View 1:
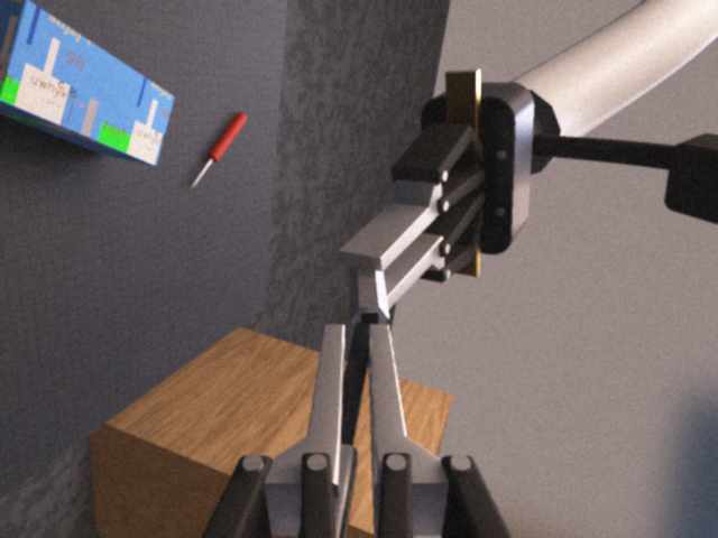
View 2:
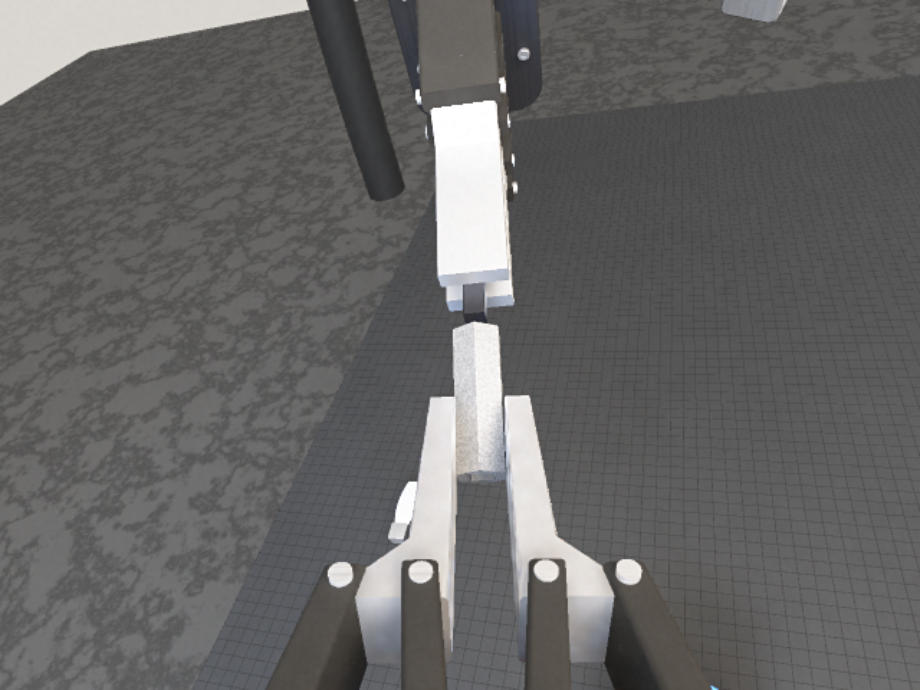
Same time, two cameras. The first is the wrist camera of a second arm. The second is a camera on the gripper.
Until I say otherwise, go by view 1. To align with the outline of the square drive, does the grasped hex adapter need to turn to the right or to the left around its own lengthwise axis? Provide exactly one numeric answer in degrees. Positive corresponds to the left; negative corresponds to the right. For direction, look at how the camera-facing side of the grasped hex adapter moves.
-2

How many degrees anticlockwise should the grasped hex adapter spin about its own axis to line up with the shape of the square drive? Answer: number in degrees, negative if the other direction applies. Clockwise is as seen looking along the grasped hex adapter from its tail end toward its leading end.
2

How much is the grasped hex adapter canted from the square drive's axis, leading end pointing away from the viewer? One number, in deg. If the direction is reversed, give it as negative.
-1

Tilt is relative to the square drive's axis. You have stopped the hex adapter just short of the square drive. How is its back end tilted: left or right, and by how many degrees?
Left, 9°

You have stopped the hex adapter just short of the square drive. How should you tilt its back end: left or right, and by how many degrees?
Right, 9°
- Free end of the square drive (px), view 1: x=364, y=330
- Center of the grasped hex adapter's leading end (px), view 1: x=369, y=320
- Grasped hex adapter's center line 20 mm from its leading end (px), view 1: x=367, y=291
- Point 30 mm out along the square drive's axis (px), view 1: x=373, y=286
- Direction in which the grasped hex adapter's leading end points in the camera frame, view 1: [0.02, 0.51, -0.86]
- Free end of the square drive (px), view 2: x=475, y=319
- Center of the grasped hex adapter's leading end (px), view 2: x=476, y=332
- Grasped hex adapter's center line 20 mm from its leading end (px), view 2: x=479, y=398
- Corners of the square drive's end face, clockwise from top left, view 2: x=462, y=313, x=484, y=311, x=487, y=324, x=466, y=326
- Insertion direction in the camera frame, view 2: [0.00, -0.83, 0.56]
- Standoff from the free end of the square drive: 5.7 mm
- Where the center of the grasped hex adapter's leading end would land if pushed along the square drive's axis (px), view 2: x=476, y=316
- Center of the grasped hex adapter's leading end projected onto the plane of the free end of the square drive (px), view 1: x=367, y=329

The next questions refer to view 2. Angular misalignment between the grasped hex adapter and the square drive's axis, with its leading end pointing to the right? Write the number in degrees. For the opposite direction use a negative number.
-1

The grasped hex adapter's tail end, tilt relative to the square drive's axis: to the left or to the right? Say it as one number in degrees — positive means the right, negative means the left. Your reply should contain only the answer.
1
